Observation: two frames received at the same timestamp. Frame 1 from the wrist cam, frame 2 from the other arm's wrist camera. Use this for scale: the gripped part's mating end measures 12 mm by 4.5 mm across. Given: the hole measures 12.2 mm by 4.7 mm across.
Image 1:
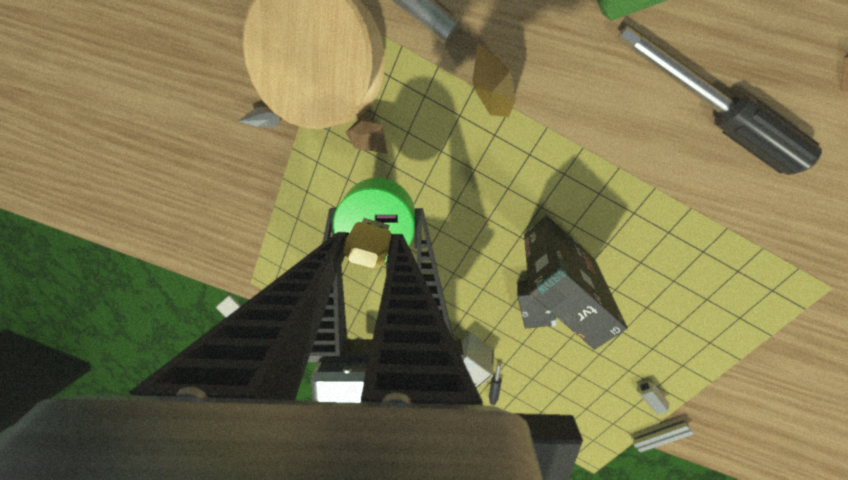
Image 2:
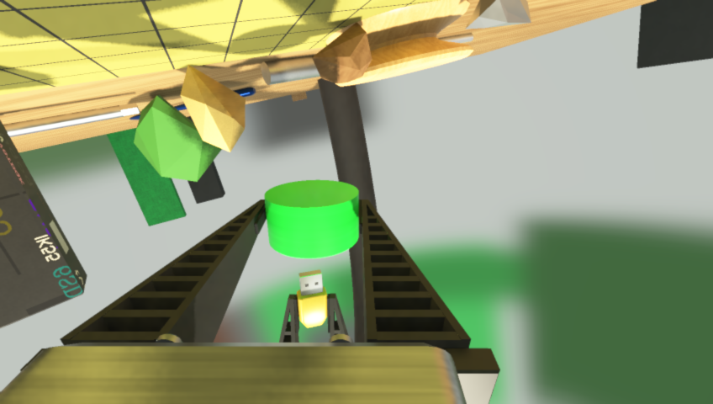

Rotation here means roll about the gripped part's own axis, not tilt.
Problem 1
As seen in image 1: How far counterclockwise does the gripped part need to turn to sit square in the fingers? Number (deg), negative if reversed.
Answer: 15
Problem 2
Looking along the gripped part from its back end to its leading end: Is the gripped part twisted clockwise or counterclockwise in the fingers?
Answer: Clockwise
